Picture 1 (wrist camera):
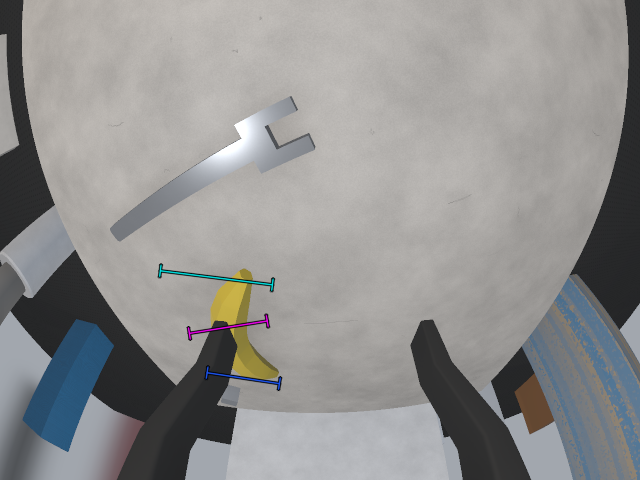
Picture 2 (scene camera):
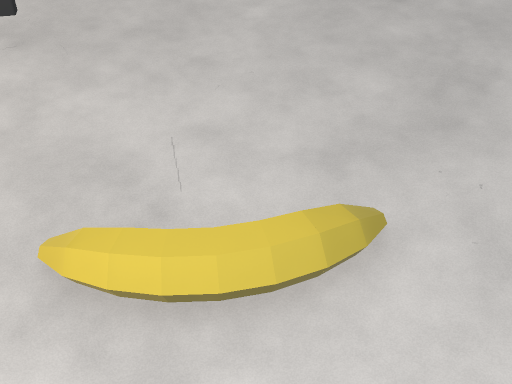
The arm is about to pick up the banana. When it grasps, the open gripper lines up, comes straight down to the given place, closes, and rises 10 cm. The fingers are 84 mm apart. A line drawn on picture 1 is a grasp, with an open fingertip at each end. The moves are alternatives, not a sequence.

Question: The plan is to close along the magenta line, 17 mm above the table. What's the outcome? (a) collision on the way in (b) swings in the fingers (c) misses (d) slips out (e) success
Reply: d

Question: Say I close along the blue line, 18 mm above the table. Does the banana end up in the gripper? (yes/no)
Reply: no

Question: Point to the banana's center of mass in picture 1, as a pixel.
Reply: [239, 342]
